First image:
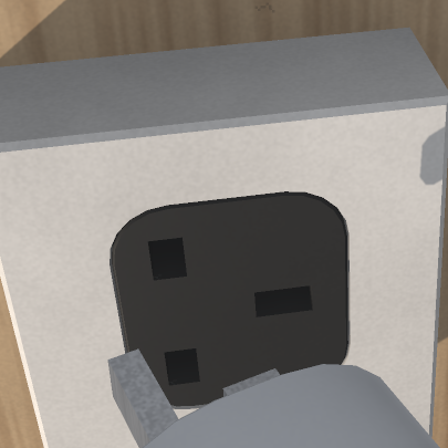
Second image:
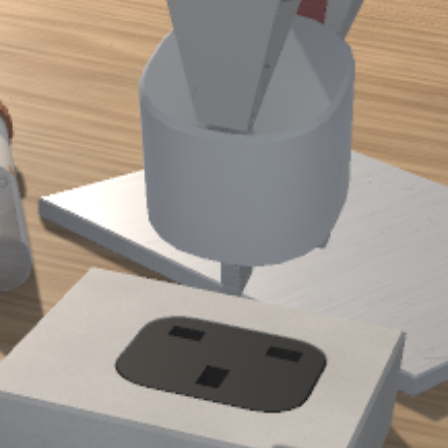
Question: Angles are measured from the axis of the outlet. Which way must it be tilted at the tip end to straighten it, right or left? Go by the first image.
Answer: right

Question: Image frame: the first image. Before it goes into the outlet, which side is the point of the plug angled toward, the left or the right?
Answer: It's angled toward the left.

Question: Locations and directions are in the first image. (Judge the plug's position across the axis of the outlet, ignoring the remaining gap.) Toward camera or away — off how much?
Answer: 2 mm toward the camera.

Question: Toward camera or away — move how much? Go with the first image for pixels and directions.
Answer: 2 mm away from the camera.

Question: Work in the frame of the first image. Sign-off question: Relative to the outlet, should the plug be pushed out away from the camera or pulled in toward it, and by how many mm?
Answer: Out away from the camera, 2 mm

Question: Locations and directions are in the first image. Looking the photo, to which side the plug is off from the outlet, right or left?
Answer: Left

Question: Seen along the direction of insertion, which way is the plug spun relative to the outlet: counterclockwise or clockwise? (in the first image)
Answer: It's spun clockwise.

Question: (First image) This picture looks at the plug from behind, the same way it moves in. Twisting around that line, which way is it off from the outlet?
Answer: Clockwise.

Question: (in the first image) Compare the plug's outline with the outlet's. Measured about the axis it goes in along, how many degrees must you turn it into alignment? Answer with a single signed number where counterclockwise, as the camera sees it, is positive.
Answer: +2.0 degrees
